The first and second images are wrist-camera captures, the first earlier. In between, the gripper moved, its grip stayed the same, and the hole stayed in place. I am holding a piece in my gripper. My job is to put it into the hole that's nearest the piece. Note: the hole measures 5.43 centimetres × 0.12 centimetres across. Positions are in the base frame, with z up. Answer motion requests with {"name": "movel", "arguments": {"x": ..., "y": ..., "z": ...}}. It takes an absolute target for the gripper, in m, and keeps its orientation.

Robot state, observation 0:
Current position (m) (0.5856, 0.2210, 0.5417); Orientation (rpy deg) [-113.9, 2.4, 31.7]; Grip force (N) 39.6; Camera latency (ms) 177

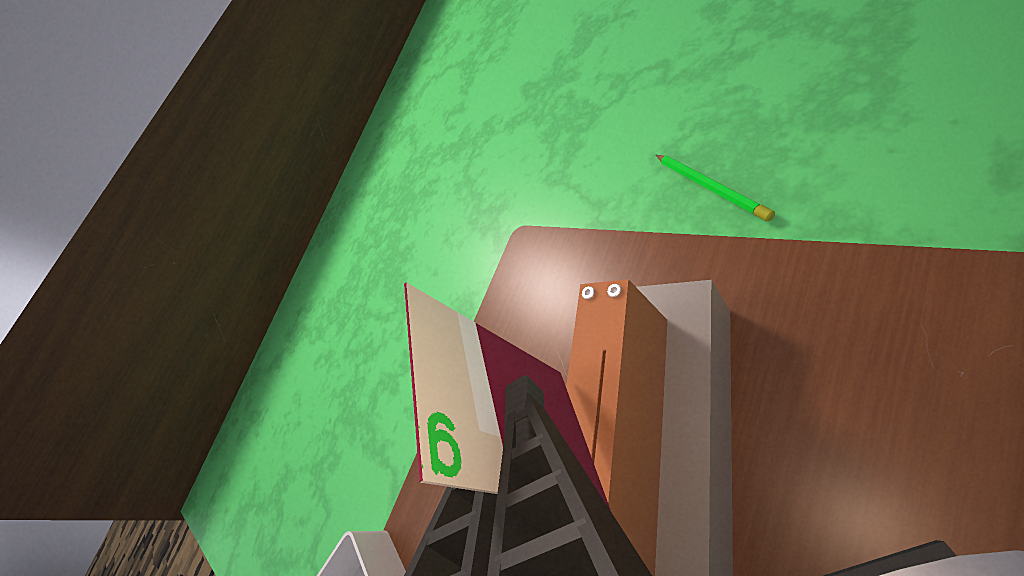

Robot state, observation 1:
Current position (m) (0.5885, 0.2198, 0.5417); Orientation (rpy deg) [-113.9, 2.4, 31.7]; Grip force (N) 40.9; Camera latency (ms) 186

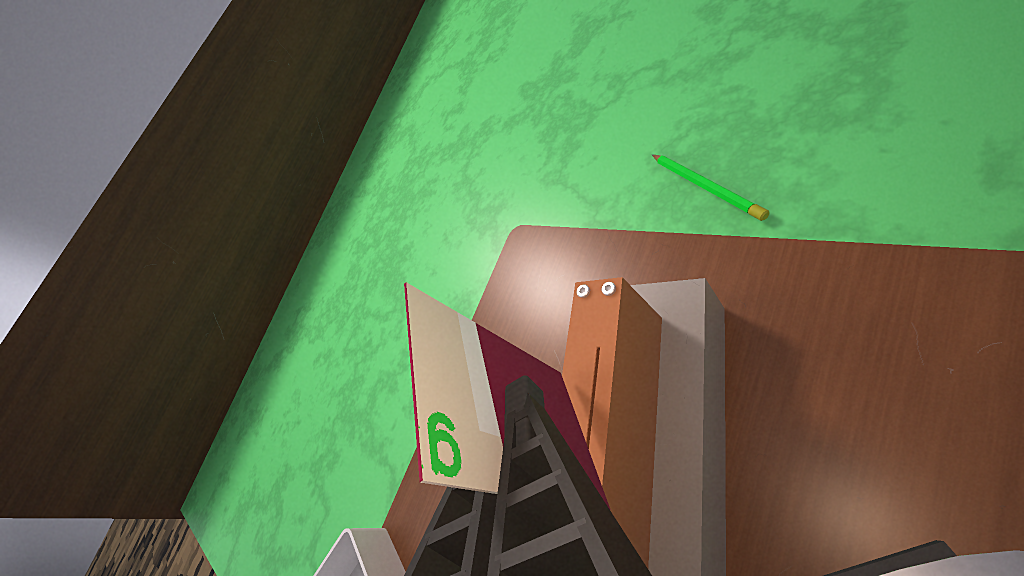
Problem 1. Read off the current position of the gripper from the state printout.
(0.5885, 0.2198, 0.5417)

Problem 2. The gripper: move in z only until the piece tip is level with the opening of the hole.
{"name": "movel", "arguments": {"x": 0.5885, "y": 0.2198, "z": 0.5354}}

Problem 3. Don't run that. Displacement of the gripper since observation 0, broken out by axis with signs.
(0.0029, -0.0012, 0.0000)
